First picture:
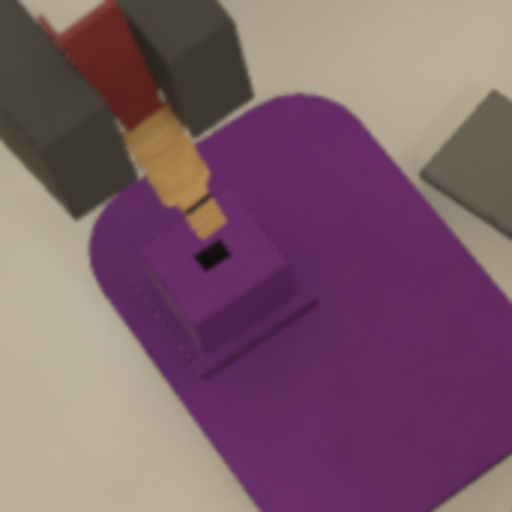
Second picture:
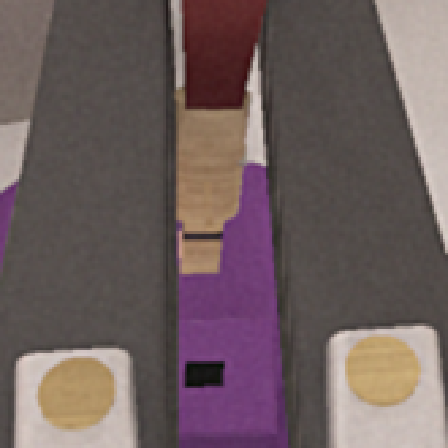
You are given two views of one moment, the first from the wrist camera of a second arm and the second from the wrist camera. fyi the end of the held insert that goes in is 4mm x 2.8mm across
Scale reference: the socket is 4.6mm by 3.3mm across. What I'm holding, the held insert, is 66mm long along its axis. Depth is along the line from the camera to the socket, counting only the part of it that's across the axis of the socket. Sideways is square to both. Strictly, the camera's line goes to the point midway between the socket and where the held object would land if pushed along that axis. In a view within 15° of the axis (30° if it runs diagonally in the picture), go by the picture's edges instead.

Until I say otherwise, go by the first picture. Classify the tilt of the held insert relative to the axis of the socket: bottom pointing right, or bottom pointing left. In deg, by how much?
6.6 degrees right

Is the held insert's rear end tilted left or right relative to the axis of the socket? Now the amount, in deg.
6.6 degrees left

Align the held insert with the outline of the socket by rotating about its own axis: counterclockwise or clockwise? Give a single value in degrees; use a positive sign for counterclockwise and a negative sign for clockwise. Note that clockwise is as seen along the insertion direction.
-2.8

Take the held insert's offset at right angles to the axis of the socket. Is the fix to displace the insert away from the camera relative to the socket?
Yes

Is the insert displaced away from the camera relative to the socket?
No

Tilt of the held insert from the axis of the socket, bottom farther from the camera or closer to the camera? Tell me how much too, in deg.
4.5 degrees closer

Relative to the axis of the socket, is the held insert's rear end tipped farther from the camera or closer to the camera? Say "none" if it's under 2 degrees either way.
farther

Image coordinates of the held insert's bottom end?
(209, 224)

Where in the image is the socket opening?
(212, 255)

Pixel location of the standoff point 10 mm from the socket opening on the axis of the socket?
(200, 223)

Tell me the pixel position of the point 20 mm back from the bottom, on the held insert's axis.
(161, 147)

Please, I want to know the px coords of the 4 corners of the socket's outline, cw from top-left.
(192, 255), (219, 238), (232, 255), (205, 273)

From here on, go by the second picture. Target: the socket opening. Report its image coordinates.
(204, 374)

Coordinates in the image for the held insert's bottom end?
(198, 262)

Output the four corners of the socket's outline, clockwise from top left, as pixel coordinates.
(184, 361), (224, 360), (224, 386), (183, 388)

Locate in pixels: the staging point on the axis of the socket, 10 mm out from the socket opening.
(200, 321)

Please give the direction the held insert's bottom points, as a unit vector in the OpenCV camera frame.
[-0.11, 0.71, 0.69]

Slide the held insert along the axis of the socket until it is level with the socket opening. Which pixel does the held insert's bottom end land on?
(204, 346)

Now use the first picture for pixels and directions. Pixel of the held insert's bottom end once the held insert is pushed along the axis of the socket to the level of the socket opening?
(227, 273)

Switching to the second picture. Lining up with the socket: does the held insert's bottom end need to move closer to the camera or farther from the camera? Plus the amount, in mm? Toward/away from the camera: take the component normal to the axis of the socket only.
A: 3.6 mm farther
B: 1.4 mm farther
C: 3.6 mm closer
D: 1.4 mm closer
C
